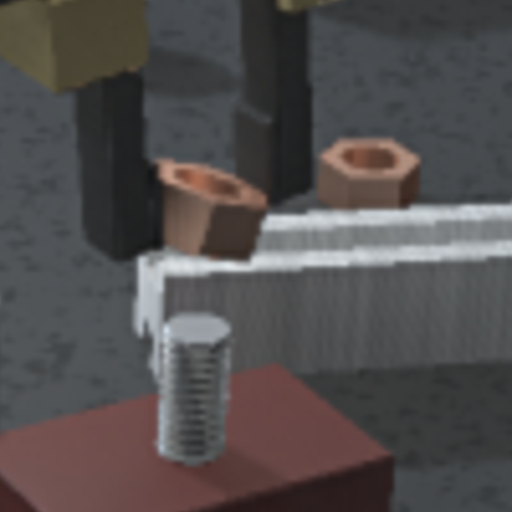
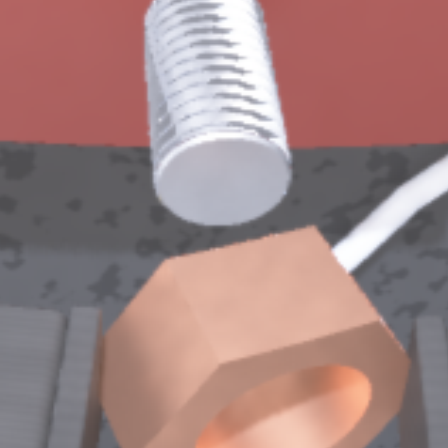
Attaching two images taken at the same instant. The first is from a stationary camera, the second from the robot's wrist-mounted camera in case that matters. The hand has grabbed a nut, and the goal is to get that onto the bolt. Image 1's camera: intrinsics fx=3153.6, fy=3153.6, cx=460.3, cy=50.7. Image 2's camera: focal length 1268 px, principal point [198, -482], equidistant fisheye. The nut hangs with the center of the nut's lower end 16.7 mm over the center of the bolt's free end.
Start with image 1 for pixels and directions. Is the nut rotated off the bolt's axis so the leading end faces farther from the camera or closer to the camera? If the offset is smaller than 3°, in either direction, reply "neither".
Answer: closer
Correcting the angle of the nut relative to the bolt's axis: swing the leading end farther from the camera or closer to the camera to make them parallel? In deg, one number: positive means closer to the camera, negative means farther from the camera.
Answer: -10
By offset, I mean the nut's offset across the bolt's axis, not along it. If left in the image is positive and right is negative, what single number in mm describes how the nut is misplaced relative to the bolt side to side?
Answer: +1.4 mm
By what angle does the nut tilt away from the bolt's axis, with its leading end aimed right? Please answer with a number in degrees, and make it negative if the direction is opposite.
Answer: -14
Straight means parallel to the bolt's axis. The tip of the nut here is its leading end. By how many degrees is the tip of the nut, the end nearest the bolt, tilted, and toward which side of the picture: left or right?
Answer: 14° to the left
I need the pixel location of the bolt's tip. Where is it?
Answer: [197, 328]
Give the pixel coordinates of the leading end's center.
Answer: [193, 240]
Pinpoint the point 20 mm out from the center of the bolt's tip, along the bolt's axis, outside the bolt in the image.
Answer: [203, 222]
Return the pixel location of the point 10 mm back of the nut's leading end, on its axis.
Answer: [211, 185]
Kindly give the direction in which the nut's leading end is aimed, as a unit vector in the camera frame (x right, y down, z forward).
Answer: [-0.31, 0.93, 0.18]
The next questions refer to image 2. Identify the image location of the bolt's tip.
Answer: [224, 183]
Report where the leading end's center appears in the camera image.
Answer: [227, 326]
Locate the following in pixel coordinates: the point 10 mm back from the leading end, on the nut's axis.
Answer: [283, 423]
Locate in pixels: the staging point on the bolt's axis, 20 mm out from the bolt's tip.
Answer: [248, 364]
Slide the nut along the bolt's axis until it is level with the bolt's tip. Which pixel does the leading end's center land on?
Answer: [209, 177]
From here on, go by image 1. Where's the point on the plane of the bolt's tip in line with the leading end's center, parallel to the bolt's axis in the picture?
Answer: [189, 328]
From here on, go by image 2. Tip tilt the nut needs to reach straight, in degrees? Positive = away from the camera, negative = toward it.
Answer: +2°
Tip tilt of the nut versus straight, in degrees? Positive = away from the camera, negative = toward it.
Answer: -2°
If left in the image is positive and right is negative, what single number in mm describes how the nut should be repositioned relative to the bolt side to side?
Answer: -1.1 mm
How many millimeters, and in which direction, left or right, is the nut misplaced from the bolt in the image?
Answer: 1.1 mm, left
